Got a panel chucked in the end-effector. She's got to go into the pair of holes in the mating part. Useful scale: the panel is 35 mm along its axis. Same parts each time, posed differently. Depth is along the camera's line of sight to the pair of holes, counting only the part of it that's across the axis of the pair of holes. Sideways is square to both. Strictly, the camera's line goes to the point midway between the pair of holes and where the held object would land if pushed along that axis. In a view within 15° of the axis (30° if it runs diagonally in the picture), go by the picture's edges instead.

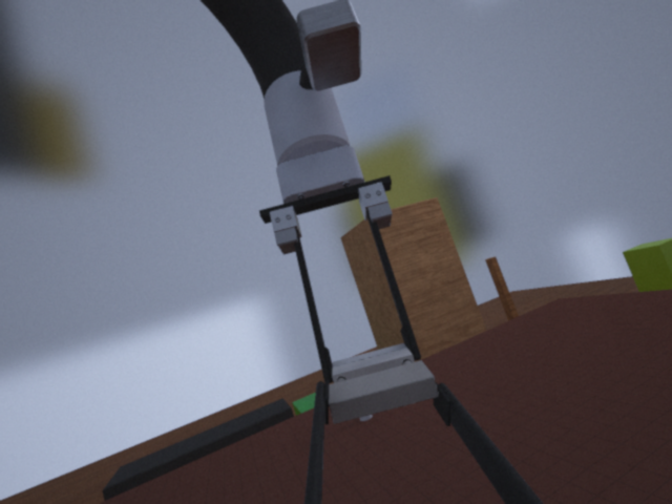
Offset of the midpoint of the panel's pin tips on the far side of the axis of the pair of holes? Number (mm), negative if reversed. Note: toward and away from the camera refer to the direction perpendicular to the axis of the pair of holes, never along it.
0

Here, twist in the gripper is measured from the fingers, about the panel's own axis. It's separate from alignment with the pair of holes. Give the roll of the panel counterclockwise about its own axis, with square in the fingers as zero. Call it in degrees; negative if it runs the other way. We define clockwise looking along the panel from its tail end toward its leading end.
16
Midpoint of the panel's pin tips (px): (374, 373)
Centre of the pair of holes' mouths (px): (374, 372)

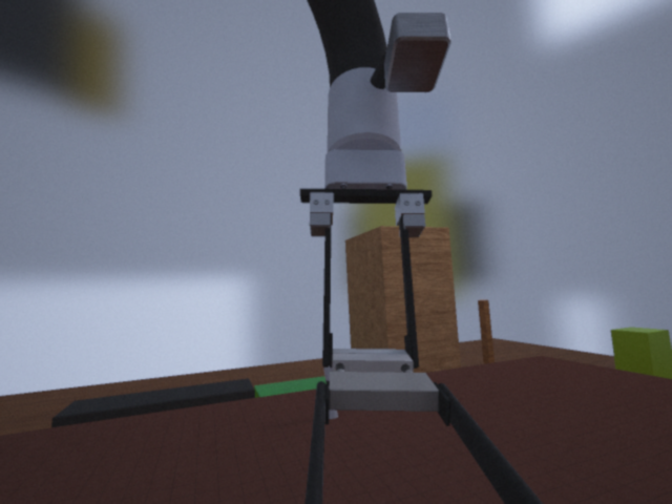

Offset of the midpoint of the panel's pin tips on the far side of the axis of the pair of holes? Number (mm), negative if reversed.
0

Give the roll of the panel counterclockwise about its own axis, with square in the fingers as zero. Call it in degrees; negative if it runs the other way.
0
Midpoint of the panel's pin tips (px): (374, 373)
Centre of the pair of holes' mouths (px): (372, 368)

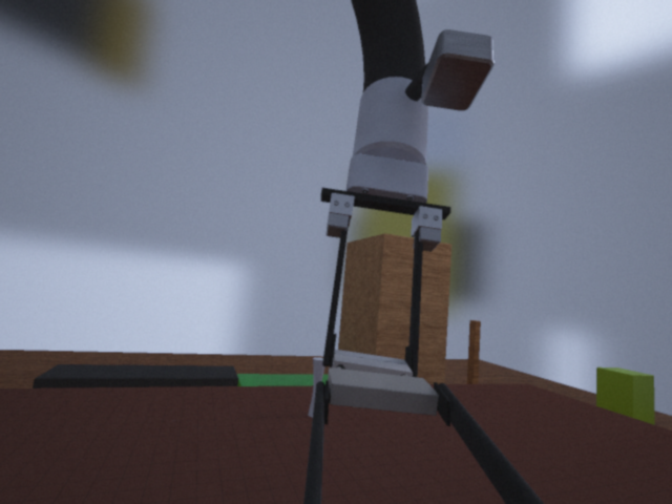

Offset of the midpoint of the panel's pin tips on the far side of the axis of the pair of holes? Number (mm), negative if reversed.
-4

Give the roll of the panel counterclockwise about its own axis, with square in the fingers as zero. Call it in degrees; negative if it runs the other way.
-7
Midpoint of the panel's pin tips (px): (371, 374)
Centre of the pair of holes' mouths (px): (372, 373)

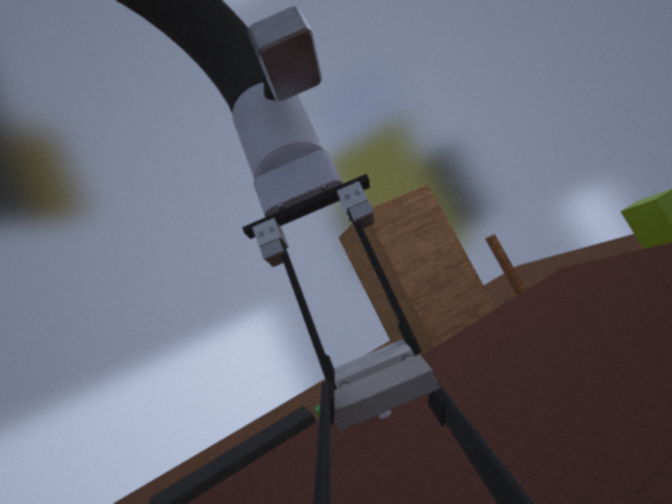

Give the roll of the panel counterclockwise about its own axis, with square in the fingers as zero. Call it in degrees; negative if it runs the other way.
24
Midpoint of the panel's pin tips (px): (376, 373)
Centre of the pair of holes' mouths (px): (376, 373)

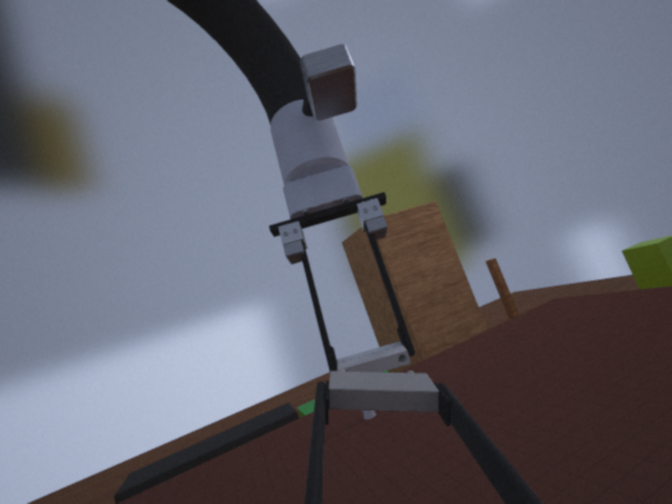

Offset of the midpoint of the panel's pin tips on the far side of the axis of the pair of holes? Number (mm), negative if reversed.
-7

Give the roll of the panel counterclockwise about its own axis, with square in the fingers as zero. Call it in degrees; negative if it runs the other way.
0
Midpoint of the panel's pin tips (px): (376, 373)
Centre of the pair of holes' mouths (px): (374, 366)

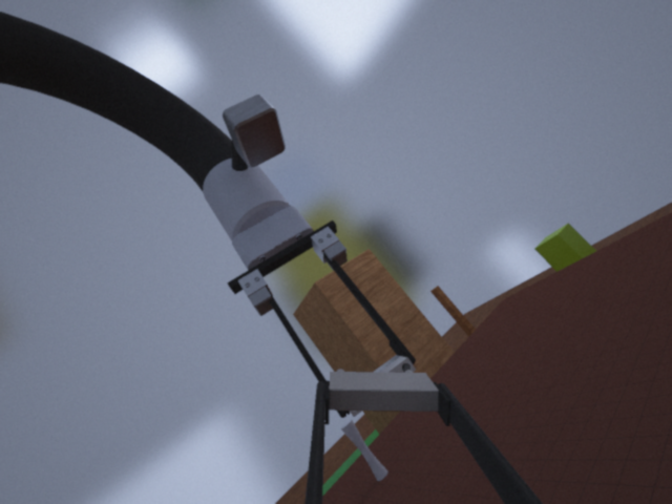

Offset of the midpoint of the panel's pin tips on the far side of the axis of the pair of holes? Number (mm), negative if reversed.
-12

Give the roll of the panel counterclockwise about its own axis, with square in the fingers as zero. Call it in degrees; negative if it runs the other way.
0
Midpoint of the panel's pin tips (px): (374, 373)
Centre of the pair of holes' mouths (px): (381, 386)

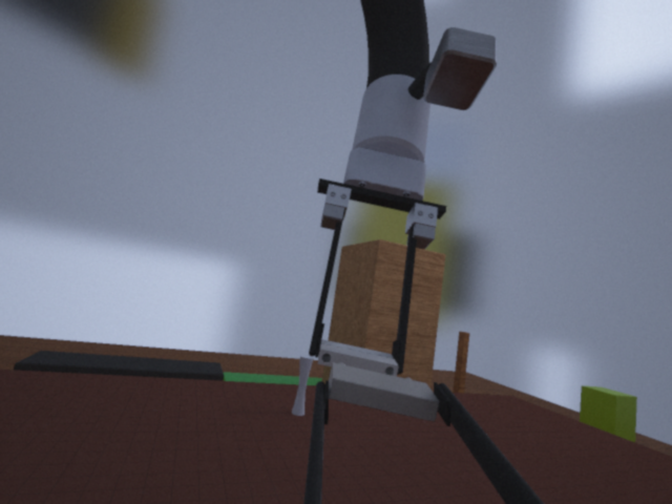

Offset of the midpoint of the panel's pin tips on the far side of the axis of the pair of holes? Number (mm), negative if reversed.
5

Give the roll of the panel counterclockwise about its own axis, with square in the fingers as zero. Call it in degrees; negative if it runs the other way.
-12
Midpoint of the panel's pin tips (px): (374, 374)
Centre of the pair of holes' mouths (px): (358, 364)

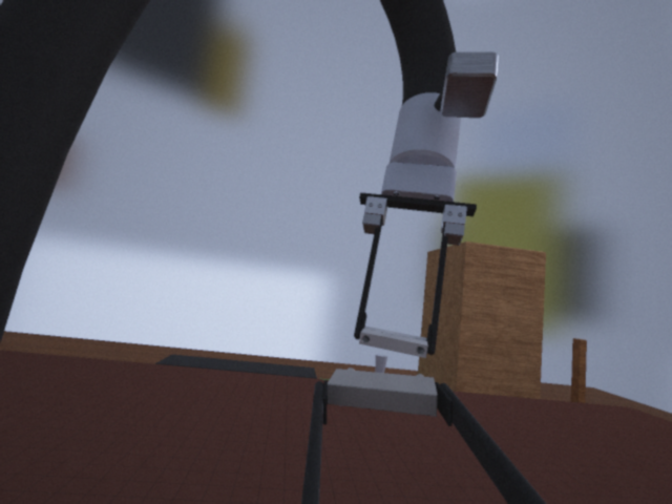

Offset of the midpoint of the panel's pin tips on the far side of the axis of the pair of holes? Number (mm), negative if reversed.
4

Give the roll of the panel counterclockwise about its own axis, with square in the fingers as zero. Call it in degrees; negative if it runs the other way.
0
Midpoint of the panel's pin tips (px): (384, 374)
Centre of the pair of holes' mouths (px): (392, 344)
